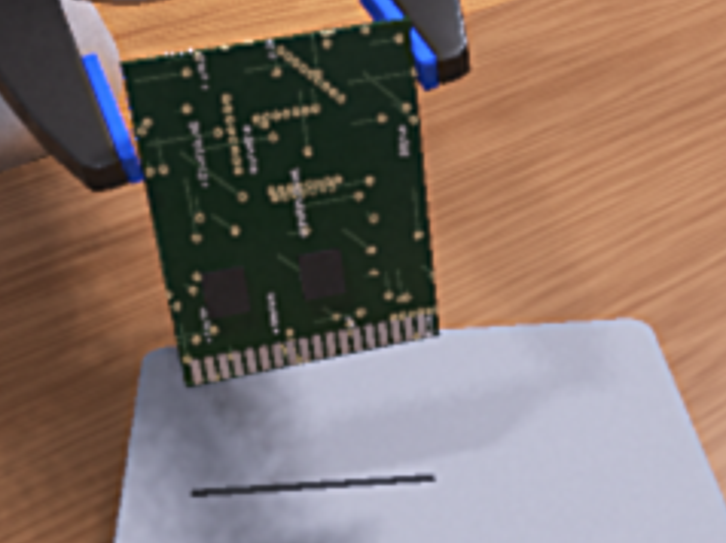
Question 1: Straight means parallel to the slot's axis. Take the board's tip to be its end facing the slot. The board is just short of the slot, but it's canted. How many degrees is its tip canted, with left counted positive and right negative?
-3.4°
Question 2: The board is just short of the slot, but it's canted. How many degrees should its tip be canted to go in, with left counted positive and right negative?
+3.4°
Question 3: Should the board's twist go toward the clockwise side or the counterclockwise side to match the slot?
clockwise
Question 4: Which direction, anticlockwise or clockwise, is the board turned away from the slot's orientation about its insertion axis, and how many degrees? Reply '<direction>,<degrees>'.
anticlockwise,12.5
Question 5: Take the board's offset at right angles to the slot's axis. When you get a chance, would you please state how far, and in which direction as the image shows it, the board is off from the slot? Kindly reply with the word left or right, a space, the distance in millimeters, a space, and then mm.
right 1.7 mm
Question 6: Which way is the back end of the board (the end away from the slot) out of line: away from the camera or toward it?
Away from the camera
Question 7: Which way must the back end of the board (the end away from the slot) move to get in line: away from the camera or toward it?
Toward it
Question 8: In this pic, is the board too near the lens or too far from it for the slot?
Too near
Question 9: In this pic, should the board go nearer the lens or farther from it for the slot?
Farther
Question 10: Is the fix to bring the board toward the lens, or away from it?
Away from the lens, 1.3 mm.
